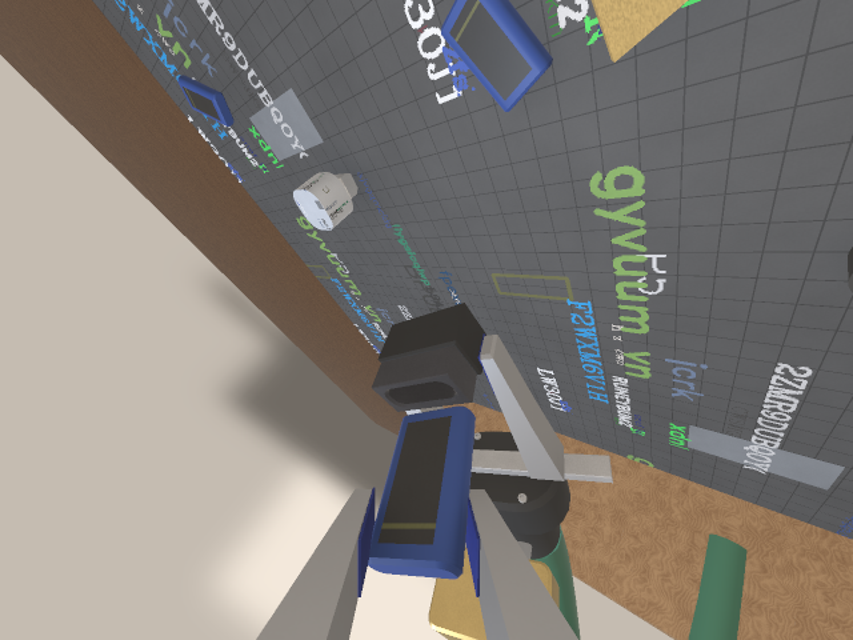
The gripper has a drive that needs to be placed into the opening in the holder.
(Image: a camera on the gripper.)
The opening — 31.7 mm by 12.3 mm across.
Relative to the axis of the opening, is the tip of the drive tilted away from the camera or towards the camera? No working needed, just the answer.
Away
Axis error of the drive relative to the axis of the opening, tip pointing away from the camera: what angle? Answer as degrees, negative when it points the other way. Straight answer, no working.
5
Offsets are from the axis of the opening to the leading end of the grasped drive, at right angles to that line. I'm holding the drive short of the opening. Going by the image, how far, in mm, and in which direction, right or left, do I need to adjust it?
9 mm, left
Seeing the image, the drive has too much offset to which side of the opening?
The right
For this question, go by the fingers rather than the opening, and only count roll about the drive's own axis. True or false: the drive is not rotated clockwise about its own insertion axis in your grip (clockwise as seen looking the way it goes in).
True
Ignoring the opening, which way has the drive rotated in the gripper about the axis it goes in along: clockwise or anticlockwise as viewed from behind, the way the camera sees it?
anticlockwise
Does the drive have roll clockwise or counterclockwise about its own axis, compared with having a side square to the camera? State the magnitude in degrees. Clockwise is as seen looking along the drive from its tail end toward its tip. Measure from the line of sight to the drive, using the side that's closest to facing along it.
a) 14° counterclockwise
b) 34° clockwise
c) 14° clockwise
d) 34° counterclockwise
d
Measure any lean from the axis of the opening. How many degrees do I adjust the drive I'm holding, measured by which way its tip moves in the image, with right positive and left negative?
2°
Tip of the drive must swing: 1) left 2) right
2
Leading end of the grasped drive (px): (438, 416)
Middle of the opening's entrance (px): (419, 395)
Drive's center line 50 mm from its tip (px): (411, 566)
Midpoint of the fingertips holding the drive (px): (419, 510)
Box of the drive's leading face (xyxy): [407, 406, 471, 426]
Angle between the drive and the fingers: 42°
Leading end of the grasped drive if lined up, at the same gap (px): (415, 411)
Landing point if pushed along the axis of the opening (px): (441, 400)
